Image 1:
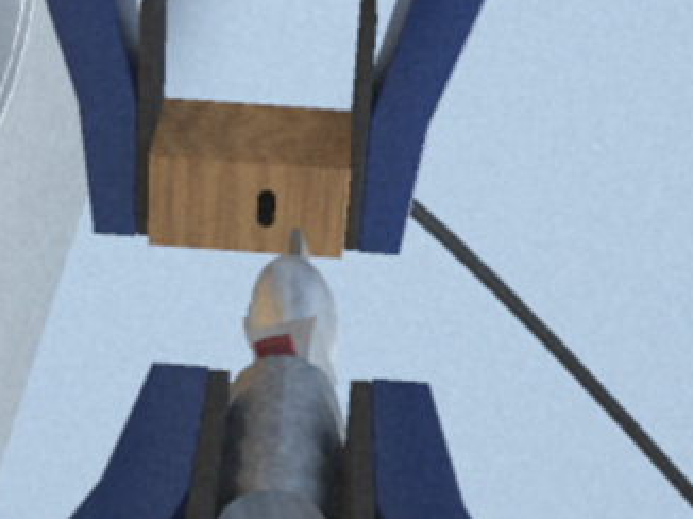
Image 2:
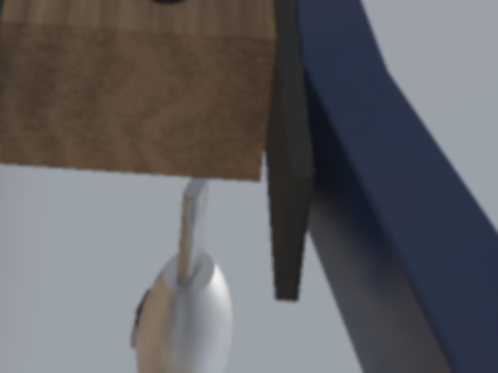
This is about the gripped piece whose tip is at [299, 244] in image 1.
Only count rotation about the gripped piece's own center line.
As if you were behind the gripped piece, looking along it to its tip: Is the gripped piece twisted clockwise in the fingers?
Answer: No
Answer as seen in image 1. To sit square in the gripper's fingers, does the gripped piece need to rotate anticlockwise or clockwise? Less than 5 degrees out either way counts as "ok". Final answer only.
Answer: Clockwise
